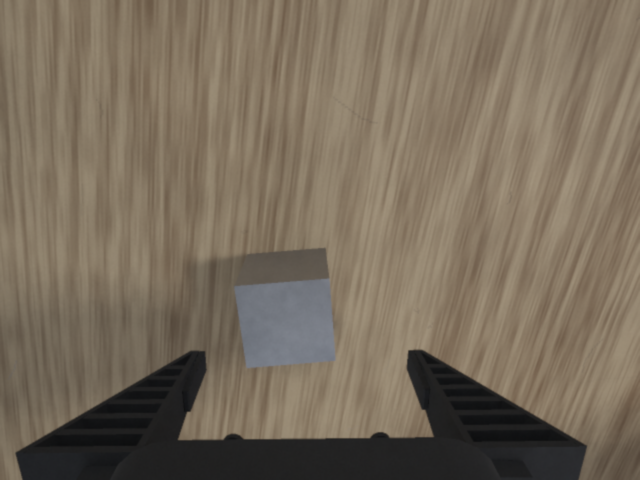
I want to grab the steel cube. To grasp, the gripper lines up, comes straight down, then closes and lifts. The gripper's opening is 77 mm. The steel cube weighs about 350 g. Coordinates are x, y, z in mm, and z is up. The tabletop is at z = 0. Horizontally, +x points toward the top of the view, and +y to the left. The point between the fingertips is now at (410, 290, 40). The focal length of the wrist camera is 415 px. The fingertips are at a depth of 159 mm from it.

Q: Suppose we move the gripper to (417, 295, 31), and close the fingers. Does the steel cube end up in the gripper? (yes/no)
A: yes

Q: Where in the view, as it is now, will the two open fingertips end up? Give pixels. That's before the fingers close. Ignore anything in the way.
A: (197, 334) and (391, 334)

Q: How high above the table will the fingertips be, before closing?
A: 31 mm

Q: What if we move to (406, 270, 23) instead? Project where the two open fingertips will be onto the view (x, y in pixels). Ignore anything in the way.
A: (264, 345) and (443, 344)

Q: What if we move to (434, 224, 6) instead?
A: (367, 267) and (537, 267)

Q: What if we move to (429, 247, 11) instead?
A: (317, 283) and (490, 283)
